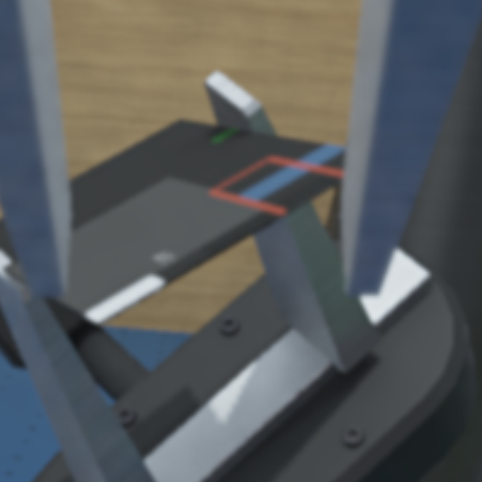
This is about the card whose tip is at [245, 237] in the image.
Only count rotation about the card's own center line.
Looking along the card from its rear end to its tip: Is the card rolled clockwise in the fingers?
no

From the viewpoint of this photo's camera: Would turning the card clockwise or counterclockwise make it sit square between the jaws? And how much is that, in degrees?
counterclockwise, 10.4°

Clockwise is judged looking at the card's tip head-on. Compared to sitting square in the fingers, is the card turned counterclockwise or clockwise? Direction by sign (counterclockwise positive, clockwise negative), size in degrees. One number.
-10.4
